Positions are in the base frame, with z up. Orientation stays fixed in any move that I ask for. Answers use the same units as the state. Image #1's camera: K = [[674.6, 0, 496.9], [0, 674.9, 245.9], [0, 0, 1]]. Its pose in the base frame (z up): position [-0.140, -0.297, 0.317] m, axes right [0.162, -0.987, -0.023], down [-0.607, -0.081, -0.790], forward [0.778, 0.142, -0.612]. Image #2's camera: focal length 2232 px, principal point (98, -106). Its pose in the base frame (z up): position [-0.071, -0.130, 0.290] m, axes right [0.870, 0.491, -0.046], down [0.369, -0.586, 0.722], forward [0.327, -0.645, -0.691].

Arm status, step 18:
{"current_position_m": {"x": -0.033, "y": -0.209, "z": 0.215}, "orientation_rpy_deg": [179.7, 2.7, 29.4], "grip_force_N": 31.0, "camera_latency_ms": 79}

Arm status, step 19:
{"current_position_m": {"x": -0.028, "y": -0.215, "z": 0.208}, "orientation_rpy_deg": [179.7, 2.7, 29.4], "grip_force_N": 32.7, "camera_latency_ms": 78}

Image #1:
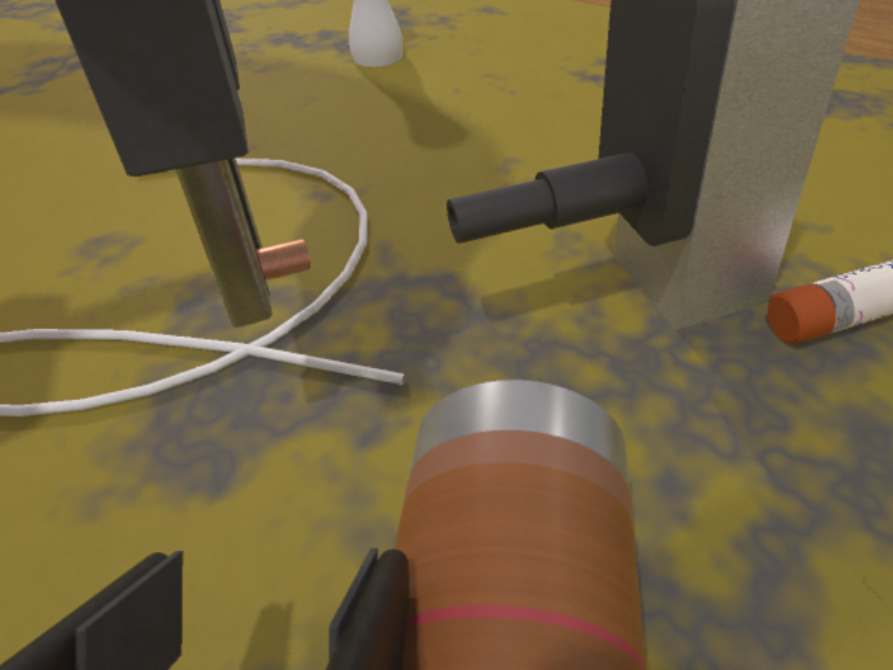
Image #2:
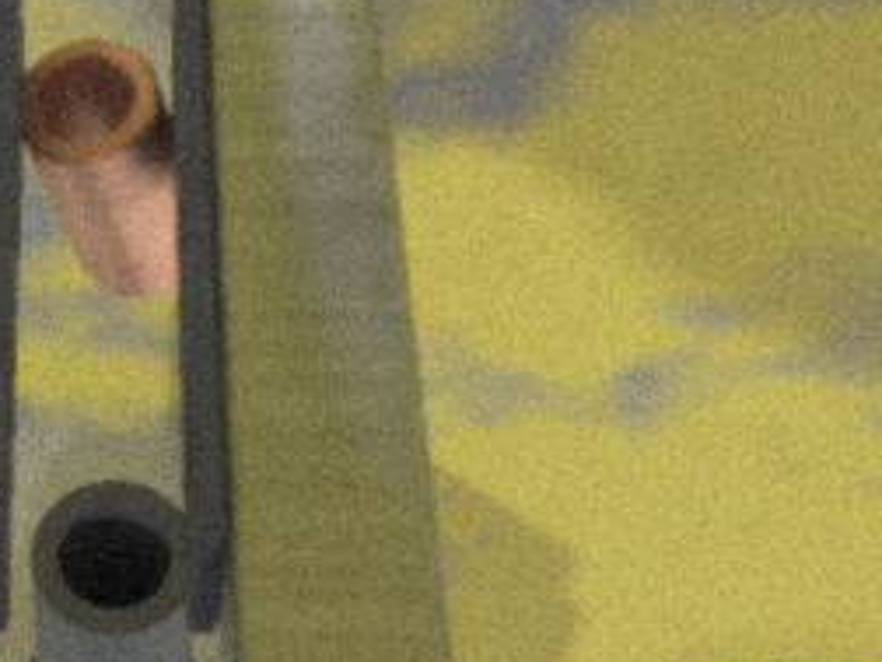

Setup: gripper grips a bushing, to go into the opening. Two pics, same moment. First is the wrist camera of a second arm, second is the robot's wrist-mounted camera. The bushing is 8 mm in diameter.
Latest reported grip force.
32.7 N
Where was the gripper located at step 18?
{"x": -0.033, "y": -0.209, "z": 0.215}
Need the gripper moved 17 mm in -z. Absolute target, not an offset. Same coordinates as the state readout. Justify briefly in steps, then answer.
Now at {"x": -0.028, "y": -0.215, "z": 0.208}
Move by {"x": 0.000, "y": 0.000, "z": -0.017}
x: -0.028 + 0.000 = -0.028
y: -0.215 + 0.000 = -0.215
z: 0.208 - 0.017 = 0.191
Answer: {"x": -0.028, "y": -0.215, "z": 0.191}
